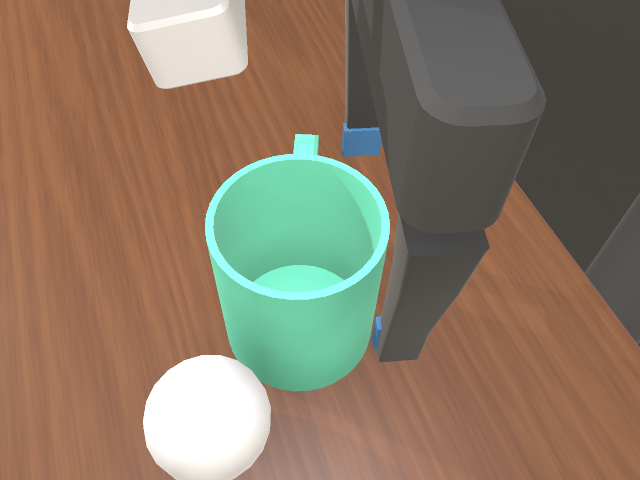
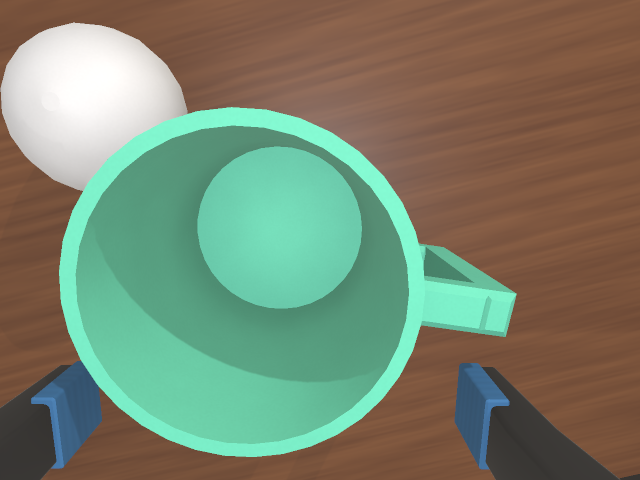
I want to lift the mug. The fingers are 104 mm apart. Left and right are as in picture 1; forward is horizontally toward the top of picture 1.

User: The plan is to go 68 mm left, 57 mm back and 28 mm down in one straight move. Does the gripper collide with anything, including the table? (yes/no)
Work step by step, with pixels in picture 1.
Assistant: Path of the gripper's tip: [376, 236] to [226, 374]
Height above the table: 69 mm to 41 mm
After 18 mm, a finger hits the mug at [317, 153].
Answer: yes
